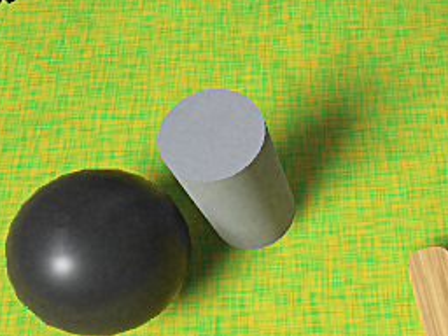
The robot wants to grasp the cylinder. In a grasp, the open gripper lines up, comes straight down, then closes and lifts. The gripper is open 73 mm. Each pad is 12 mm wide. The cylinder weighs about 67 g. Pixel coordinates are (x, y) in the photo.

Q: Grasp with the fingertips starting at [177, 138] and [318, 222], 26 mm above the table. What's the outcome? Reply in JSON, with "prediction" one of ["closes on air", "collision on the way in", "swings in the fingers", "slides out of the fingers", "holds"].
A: {"prediction": "holds"}
